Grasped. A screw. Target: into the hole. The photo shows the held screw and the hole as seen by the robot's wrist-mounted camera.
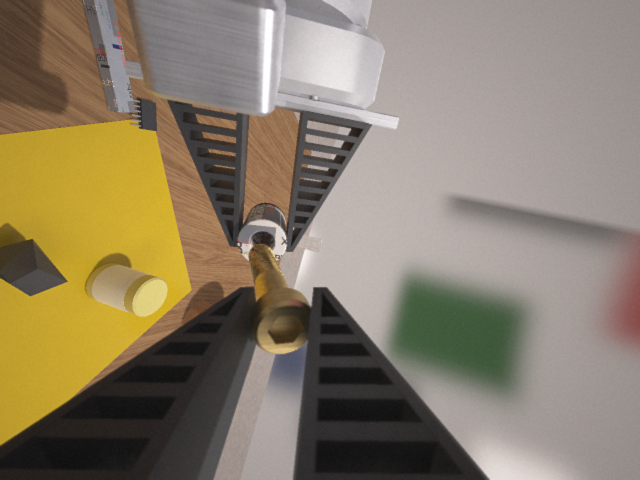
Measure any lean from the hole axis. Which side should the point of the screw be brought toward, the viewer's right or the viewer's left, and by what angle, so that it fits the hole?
The viewer's right, 10°
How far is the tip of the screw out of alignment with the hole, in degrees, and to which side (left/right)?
10 degrees, left
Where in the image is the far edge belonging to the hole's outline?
(260, 253)
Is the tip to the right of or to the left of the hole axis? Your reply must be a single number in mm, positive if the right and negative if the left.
0
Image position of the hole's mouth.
(262, 242)
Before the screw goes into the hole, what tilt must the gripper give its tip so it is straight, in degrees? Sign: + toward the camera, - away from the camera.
+4°
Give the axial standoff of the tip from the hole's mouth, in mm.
16
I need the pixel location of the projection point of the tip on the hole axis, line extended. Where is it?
(260, 254)
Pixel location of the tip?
(260, 254)
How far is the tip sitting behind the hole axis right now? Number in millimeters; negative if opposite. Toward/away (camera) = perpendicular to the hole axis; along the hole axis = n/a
0
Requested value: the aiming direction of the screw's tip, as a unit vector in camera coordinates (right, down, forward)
[-0.33, -0.33, 0.88]
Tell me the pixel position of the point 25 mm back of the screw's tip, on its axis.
(267, 276)
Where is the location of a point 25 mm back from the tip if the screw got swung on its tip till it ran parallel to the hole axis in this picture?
(255, 278)
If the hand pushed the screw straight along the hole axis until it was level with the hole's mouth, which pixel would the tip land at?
(262, 243)
